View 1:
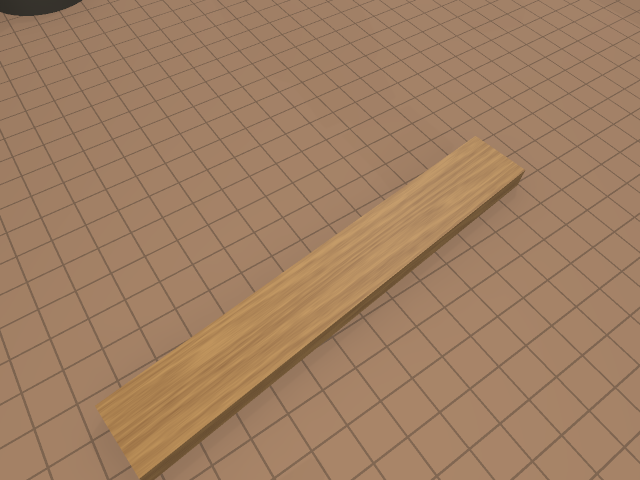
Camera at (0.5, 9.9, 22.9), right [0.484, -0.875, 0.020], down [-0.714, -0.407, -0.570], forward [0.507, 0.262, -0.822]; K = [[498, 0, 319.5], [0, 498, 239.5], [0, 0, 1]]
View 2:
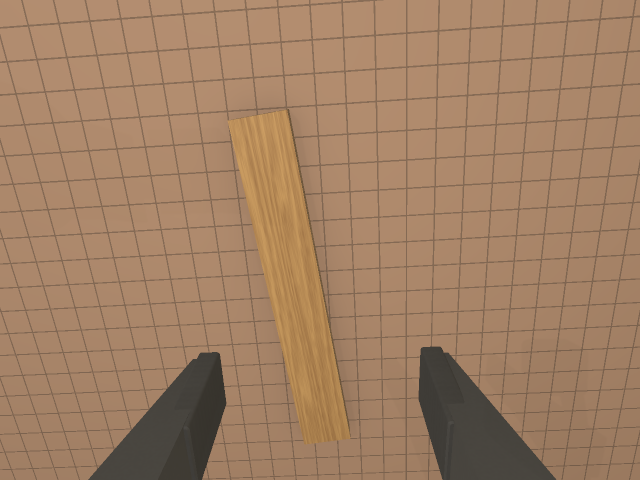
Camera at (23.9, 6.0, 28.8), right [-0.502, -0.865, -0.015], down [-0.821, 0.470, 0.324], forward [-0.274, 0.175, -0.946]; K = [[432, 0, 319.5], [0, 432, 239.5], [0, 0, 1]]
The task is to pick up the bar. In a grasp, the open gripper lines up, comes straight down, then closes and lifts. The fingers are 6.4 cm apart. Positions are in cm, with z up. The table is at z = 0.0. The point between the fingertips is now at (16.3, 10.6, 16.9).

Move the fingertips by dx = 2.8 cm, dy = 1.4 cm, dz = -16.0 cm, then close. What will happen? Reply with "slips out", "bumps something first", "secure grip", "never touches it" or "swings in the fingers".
secure grip

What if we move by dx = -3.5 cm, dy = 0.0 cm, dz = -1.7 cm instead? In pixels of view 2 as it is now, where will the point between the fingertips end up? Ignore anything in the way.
(367, 414)

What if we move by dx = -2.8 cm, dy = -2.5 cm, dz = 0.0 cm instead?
(426, 406)

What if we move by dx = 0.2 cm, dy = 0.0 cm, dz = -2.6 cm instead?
(319, 330)
